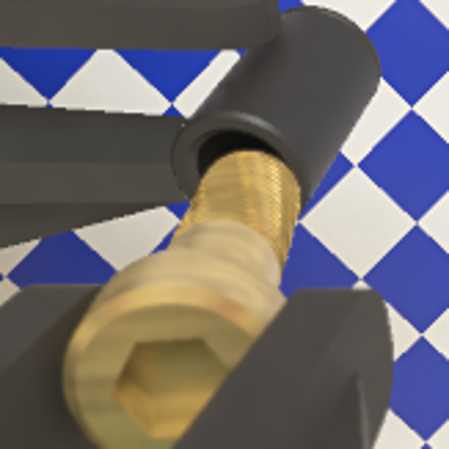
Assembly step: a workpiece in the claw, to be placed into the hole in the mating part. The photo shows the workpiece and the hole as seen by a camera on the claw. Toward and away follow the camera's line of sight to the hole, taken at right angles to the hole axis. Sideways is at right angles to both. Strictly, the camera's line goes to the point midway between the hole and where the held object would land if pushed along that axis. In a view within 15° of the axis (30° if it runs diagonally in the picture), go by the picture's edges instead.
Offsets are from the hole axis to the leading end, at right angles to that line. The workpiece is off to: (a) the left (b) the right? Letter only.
b

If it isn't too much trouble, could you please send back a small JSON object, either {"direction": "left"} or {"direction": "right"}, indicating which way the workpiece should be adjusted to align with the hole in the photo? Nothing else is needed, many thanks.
{"direction": "left"}

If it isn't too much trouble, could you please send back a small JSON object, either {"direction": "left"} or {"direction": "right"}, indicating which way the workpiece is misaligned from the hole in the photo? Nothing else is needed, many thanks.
{"direction": "right"}

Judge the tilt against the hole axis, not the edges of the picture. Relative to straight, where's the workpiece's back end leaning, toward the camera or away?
It's leaning toward the camera.

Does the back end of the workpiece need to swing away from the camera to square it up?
Yes

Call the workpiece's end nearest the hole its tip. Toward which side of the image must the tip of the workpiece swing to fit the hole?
Right

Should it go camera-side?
No.

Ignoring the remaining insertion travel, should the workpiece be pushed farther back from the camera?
Yes.
